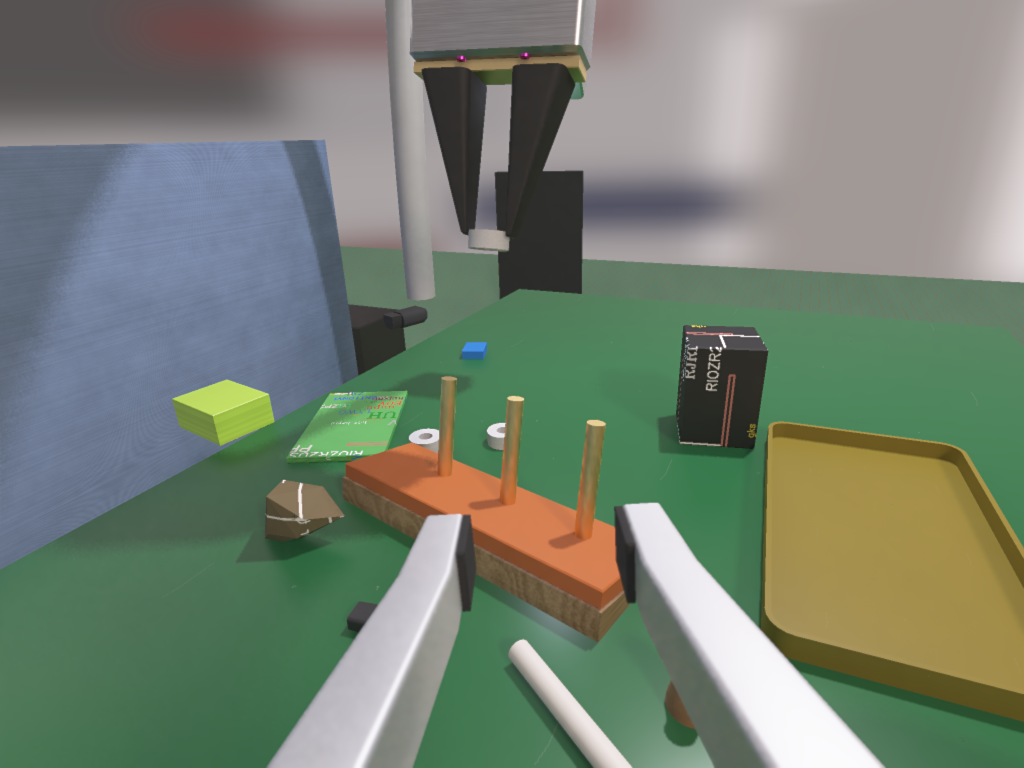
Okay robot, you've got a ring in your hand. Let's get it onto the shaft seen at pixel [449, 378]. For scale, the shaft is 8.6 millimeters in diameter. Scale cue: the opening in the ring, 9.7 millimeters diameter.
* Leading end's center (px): [488, 249]
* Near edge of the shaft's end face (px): [448, 380]
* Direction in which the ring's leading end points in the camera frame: [-0.07, 0.98, 0.16]
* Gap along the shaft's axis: 70.4 mm
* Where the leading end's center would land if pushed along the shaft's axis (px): [480, 373]
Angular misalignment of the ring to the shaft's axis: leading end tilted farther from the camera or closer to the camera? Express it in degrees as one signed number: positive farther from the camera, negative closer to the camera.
-5.3
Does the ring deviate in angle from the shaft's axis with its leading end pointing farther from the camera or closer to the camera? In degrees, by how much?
Closer, 5.3 degrees
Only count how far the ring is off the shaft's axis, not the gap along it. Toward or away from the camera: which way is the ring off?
Away from the camera
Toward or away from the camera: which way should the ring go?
Toward the camera
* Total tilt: 5.3 degrees
